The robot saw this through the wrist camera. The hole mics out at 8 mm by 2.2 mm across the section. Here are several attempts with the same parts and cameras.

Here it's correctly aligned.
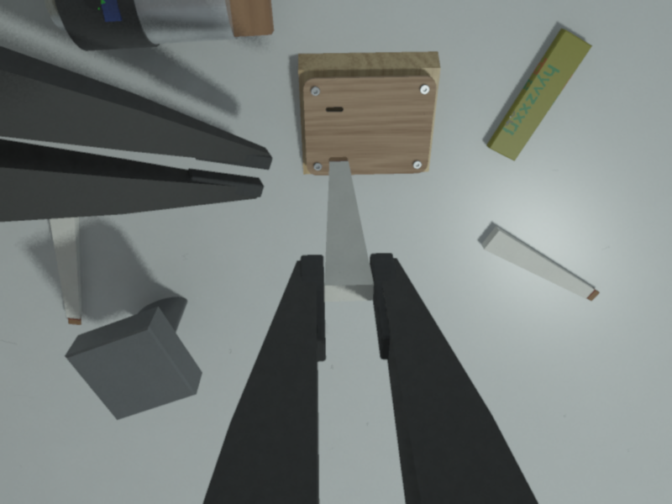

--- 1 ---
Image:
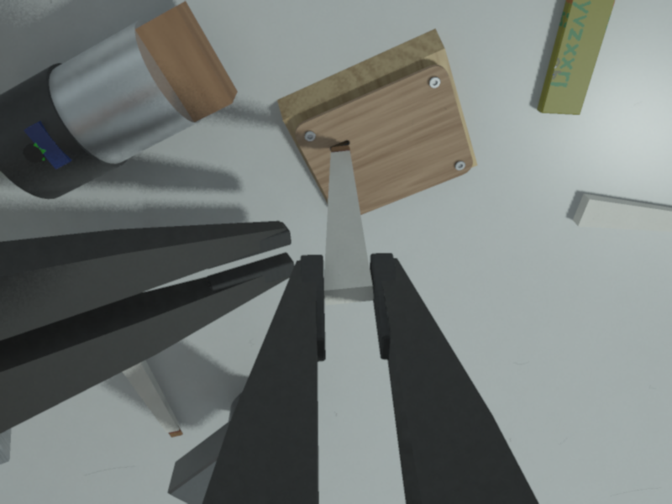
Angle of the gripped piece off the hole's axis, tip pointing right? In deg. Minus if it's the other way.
4.3

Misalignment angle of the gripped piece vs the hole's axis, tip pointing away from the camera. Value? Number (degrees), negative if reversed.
-0.9

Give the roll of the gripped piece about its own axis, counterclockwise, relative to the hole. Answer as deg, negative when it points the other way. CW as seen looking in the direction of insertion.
-16.1

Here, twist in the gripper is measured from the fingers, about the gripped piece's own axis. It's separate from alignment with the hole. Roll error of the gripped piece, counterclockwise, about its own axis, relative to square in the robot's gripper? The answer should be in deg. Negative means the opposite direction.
6.4
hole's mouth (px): x=339, y=145
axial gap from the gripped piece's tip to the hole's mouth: 1.7 mm

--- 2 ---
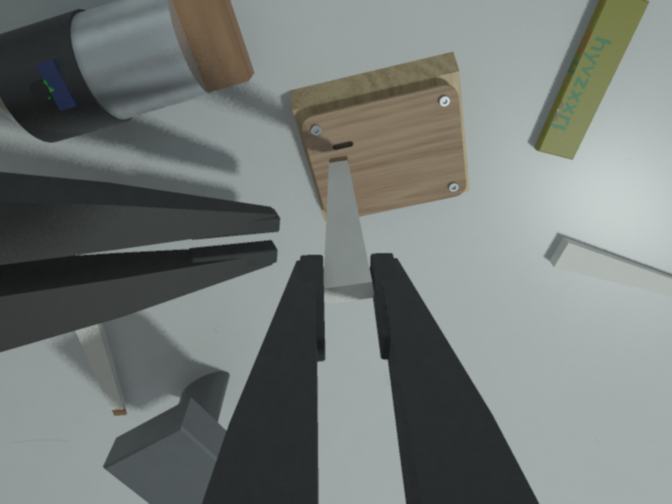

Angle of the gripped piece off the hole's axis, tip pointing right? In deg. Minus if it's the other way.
0.0

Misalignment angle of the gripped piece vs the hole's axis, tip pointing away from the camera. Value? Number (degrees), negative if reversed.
0.0

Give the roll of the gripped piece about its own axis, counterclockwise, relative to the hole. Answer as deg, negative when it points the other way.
-4.0

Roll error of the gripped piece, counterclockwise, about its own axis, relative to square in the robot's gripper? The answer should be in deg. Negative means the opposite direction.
8.5
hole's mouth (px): x=343, y=145
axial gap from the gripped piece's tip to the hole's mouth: 5.2 mm

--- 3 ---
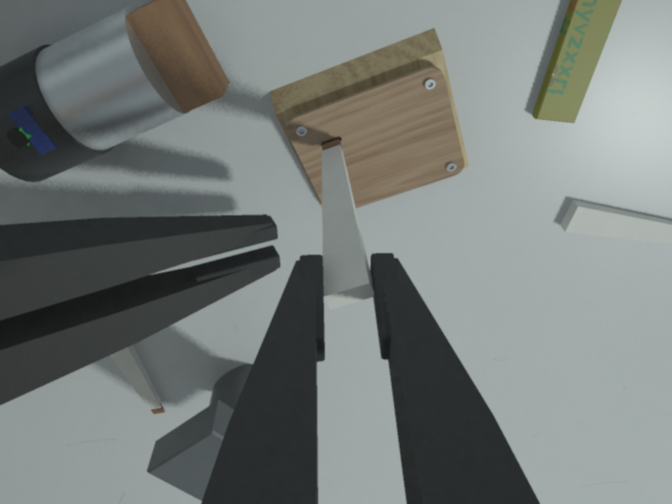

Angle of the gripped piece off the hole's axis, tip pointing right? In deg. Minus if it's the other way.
0.0

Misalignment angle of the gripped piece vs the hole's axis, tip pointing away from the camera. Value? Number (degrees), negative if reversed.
0.0

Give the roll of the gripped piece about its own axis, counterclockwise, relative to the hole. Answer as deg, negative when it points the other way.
0.0

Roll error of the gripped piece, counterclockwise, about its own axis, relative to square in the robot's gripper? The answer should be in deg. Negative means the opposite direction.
19.9
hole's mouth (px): x=331, y=141
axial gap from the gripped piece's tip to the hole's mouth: 1.2 mm

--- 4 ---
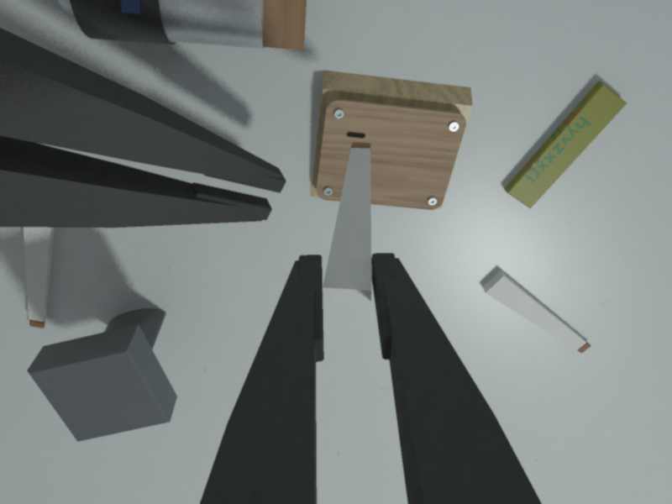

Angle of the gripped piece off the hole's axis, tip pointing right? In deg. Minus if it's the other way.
7.2

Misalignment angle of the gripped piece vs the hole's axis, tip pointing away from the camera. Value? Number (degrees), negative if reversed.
-3.5

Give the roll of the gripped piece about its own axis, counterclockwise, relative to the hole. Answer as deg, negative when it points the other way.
7.7

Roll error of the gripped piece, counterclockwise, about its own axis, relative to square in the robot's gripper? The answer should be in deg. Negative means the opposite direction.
0.3
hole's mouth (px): x=355, y=135
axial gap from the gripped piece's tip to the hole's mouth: 26.5 mm

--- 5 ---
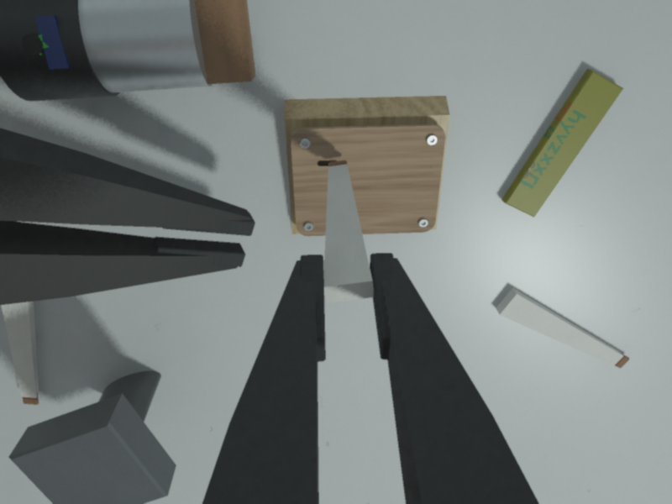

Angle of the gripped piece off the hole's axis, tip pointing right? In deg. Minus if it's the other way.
0.8

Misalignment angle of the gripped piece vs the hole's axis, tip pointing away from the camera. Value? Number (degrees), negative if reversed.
-0.6

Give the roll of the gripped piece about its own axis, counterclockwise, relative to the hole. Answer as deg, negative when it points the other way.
7.1

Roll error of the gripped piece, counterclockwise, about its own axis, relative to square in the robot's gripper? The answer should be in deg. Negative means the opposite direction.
7.1
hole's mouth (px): x=327, y=163
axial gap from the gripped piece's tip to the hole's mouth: 3.5 mm

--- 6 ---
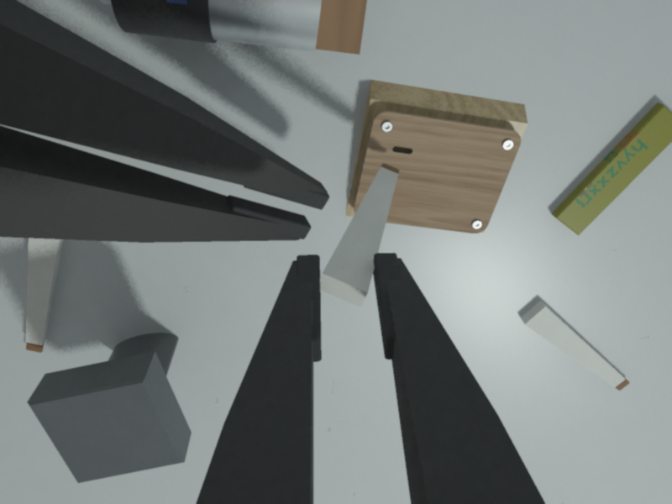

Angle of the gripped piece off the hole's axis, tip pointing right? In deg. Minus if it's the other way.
15.6

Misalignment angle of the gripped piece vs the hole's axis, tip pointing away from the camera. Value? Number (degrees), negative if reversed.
6.7

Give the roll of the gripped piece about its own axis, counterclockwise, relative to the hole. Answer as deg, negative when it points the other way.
-7.8

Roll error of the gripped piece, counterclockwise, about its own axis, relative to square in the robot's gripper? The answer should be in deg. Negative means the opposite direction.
-18.1
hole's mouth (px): x=402, y=150
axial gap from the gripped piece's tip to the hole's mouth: 8.1 mm
